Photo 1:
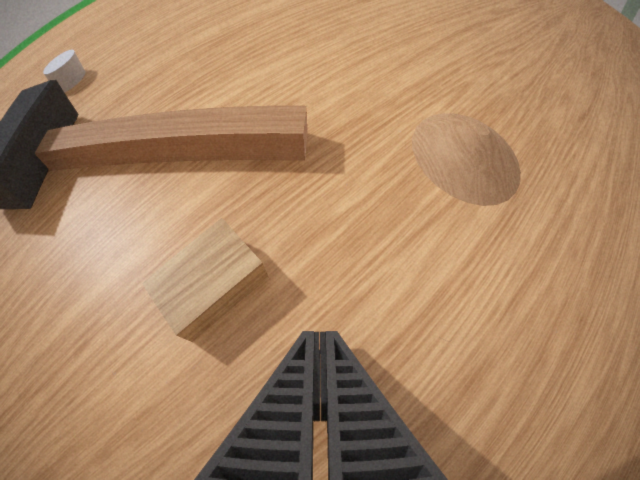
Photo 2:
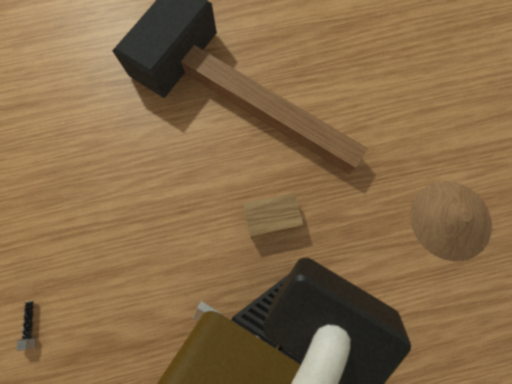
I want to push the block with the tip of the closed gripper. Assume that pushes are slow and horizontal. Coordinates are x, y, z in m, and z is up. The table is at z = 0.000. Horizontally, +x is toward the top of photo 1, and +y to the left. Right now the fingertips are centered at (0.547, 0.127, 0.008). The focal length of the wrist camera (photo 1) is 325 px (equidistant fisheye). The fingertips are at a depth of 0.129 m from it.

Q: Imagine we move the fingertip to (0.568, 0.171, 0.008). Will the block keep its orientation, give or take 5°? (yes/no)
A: yes
